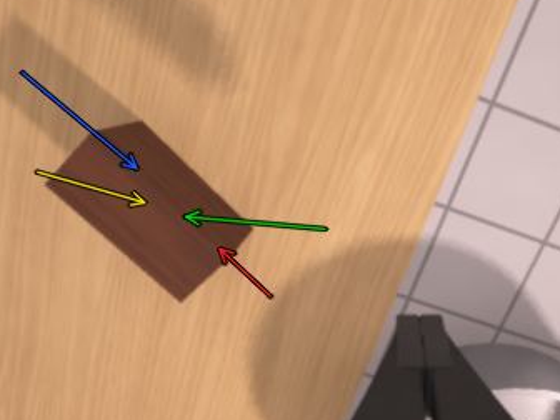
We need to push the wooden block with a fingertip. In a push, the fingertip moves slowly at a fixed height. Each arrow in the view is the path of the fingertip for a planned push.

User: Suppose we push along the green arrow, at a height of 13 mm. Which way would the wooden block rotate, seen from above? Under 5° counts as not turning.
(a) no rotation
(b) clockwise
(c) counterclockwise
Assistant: b
